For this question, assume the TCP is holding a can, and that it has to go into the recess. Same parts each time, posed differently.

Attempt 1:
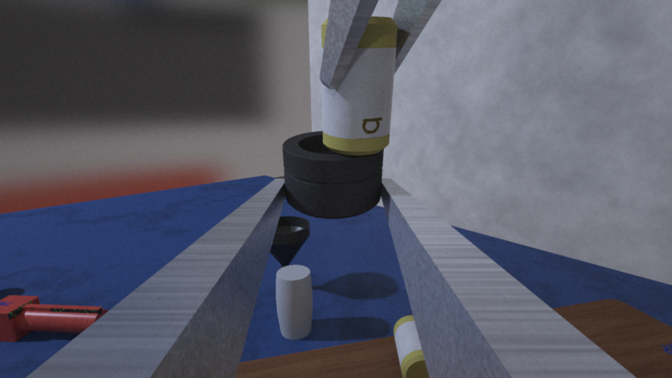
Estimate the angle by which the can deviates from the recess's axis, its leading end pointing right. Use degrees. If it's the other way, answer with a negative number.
0.0

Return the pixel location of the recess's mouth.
(333, 143)

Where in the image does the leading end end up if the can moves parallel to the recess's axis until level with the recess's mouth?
(355, 148)

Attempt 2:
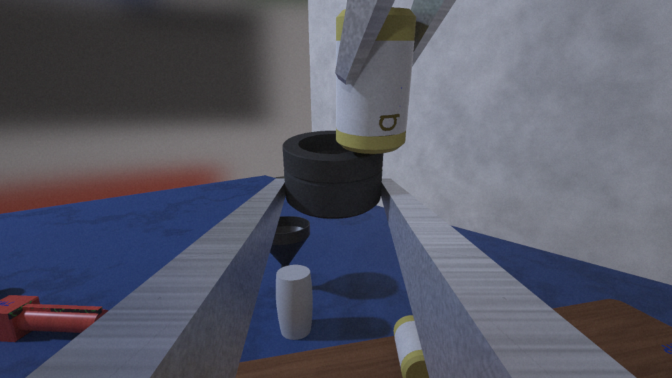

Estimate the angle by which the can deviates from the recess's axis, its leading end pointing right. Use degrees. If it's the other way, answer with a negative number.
0.1

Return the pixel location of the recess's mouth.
(333, 143)

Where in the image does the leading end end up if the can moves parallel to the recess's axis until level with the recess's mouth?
(369, 152)

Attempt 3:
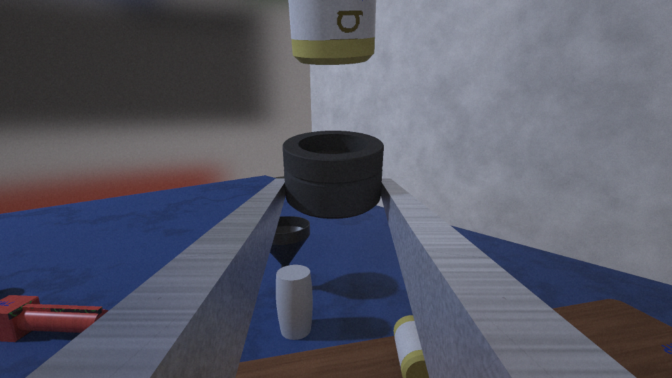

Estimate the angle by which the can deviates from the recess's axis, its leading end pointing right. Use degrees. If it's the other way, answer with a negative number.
1.3

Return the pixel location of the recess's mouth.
(333, 143)

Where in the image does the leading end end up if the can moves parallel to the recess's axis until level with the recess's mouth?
(333, 158)

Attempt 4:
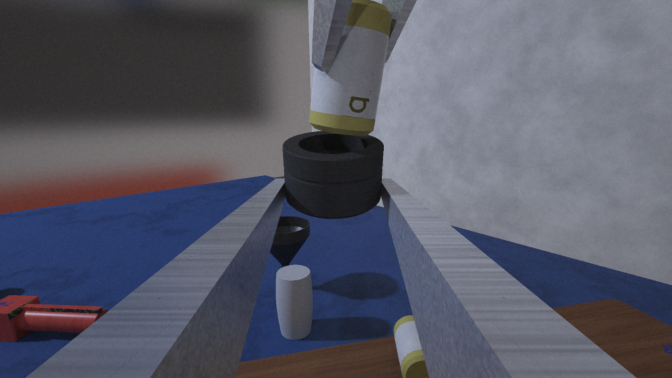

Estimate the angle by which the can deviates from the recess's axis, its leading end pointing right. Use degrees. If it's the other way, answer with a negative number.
-7.4

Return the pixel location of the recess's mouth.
(333, 143)

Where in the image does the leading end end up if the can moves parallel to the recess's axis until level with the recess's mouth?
(340, 145)

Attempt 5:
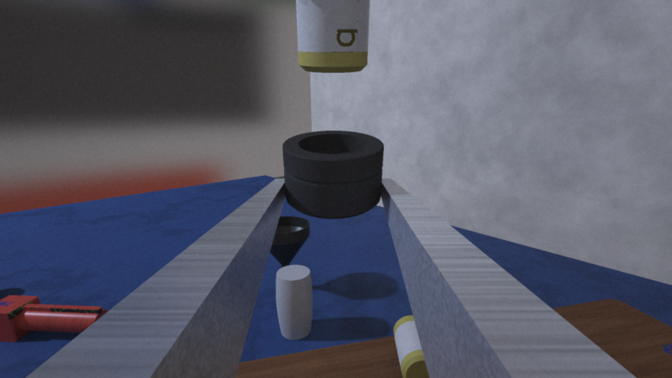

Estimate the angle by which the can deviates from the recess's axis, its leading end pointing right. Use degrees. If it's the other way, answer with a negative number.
0.0

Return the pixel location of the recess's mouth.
(333, 143)

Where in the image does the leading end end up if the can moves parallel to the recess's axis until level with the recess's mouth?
(333, 143)

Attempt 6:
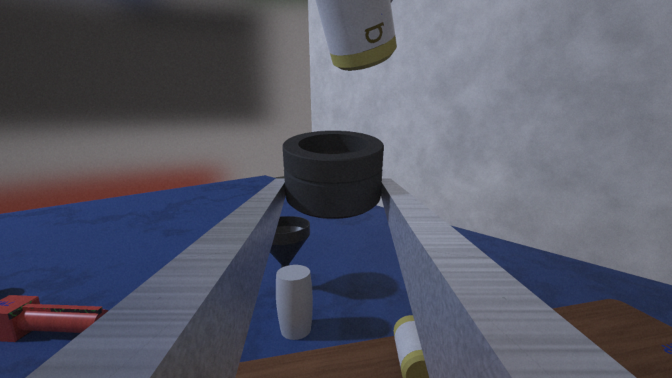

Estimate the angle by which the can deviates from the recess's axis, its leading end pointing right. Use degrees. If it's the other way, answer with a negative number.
14.6

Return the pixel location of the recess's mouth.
(333, 143)

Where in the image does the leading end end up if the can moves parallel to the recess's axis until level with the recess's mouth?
(362, 137)

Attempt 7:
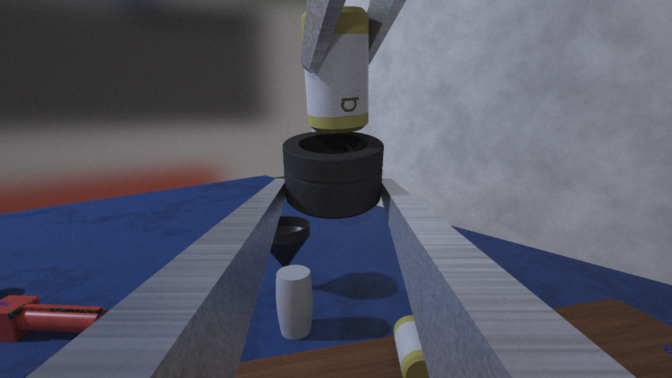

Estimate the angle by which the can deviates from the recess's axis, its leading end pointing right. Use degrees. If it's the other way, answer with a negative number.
2.2

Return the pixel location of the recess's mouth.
(333, 143)

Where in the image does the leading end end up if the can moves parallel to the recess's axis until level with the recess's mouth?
(338, 137)

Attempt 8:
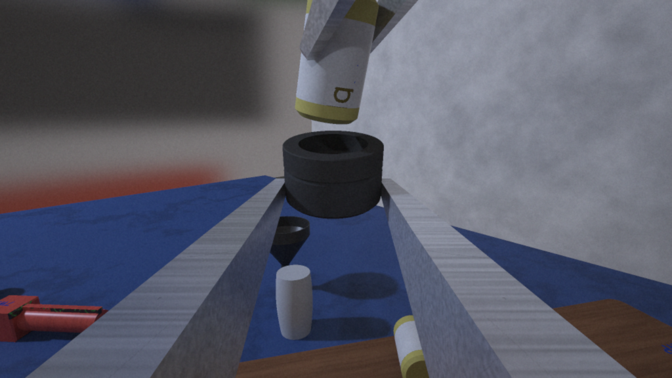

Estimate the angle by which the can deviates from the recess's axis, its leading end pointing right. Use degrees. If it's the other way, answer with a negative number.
-9.4

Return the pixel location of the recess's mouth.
(333, 143)

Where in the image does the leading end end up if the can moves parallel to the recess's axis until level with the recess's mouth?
(325, 141)
